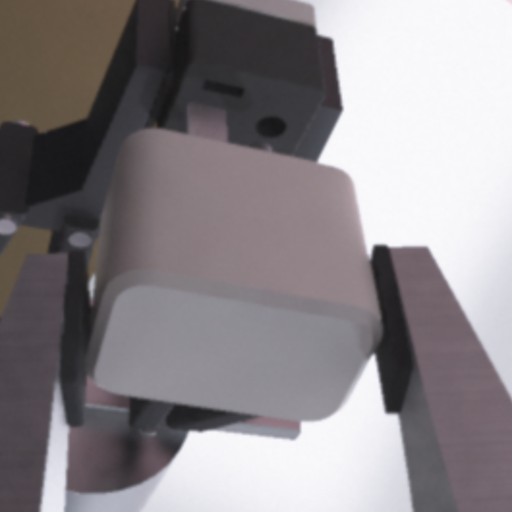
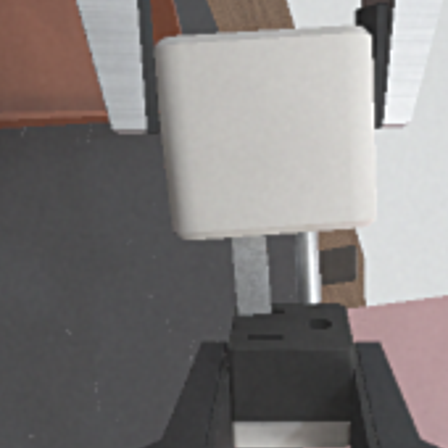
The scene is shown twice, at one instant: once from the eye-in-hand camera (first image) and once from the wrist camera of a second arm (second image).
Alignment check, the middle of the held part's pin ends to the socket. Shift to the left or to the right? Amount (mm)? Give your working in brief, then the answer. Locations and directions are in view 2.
Leading end at (280, 305), socket at (291, 323)
Gap along the axis ≈ 4.9 mm
Pushed straight in, it lands at (280, 327)
Its miss has a component of 10.4 px to the left
Scale that way ≈ 4.8 px/mm
Offset = 10.4 / 4.8 = 2.2 mm
So: Right, 2.2 mm
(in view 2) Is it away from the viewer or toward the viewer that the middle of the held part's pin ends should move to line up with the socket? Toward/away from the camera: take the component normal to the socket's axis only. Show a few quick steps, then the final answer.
View 2: leading end at (280, 305), socket at (291, 323)
View 1: leading end at (226, 144), socket at (239, 120)
Let g be the gap along the axis, d the offset away from view 2's camera, and s the offset to the right in view 2
s ≈ -2.2 mm
In view 2 it looks 3.7 mm out along the axis: 0.91 g + 0.42 d = 3.7
In view 1 it looks 4.0 mm out along the axis: 0.71 g - 0.66 d + 0.25 s = 4.0
Solving: g = 4.8 mm, d = -1.7 mm
So: Away
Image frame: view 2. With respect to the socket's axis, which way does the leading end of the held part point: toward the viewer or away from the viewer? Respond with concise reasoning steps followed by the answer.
If it were straight, the held part would be seen about 67° from end-on
It's seen about 77° from end-on
Its back end leans 77 - 67 = 10° away from the viewer, so its leading end points toward the viewer
So: Toward
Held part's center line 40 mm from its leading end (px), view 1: (231, 307)
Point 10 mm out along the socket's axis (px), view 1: (242, 162)
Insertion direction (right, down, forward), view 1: [-0.06, -0.76, 0.65]
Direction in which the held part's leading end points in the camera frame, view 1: [-0.05, -0.63, 0.78]
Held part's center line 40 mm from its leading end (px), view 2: (265, 98)
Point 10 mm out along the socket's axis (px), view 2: (291, 279)
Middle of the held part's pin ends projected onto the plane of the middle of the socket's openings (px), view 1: (225, 124)
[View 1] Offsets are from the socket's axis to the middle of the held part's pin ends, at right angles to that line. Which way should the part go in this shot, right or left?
It should go right.
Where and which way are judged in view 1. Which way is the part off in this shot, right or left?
It's off to the left.
